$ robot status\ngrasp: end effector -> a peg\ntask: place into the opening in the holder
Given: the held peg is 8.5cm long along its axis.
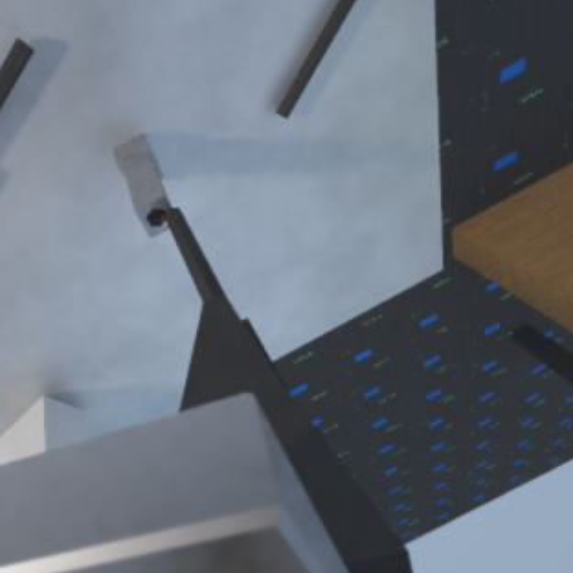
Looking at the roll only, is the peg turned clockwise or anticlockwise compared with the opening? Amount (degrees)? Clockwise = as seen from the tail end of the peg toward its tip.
0°
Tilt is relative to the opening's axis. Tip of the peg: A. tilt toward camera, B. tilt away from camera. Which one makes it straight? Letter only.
B
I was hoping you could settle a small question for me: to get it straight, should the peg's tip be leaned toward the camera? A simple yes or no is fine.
No
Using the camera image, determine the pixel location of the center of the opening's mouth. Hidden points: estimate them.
x=157, y=217
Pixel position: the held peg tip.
x=173, y=215
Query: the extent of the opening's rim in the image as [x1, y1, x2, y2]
[146, 208, 168, 226]
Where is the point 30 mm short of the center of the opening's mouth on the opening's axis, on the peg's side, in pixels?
x=174, y=266
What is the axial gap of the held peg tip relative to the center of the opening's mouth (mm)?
2
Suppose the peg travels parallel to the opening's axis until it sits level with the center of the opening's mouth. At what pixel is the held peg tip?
x=172, y=212
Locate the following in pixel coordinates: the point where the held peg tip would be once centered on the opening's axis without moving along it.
x=158, y=220
